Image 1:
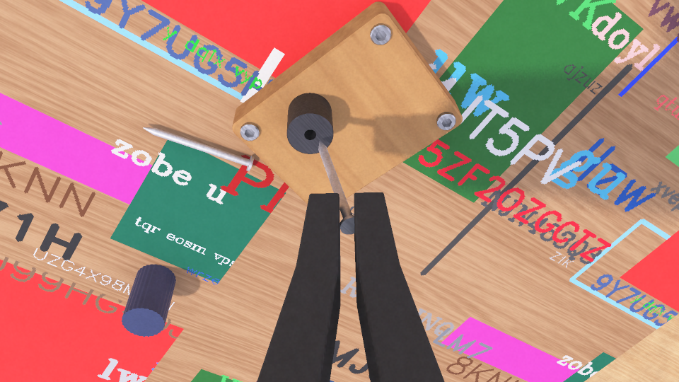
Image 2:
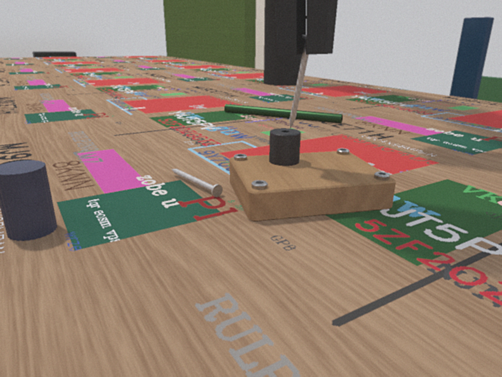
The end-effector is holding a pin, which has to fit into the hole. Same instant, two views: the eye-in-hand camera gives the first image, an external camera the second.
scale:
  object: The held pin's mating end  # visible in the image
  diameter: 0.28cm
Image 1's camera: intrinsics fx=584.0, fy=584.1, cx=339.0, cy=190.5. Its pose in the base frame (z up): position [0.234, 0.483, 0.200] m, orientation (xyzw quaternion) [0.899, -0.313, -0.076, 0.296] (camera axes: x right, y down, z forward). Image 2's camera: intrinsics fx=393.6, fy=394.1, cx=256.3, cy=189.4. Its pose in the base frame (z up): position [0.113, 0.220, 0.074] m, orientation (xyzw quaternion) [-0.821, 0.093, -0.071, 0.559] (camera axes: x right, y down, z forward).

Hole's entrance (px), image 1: [310, 134]
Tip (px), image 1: [319, 141]
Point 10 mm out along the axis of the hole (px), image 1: [310, 150]
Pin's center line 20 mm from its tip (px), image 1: [333, 177]
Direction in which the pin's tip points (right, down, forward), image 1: [-0.23, -0.61, 0.76]
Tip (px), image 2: [290, 127]
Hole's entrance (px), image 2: [285, 131]
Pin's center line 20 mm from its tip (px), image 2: [298, 87]
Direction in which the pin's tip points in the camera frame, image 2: [-0.15, 0.87, 0.47]
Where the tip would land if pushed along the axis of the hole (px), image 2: [290, 132]
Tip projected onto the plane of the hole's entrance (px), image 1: [319, 138]
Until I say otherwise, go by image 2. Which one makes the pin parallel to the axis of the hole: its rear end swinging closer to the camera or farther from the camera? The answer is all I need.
Farther
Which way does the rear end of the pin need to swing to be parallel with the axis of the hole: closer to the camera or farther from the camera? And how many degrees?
6 degrees farther
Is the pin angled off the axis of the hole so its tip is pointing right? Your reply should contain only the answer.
No
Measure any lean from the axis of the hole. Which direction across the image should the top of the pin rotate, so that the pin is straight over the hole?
Left
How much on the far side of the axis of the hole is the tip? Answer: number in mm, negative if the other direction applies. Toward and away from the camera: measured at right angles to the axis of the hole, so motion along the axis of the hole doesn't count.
-2.3
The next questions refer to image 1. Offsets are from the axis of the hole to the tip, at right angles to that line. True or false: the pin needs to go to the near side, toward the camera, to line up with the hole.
True
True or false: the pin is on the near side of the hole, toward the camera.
False
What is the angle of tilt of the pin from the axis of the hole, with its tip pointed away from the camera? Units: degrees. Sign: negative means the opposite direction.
-3
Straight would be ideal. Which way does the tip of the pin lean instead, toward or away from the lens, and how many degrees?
Toward the lens, 3°
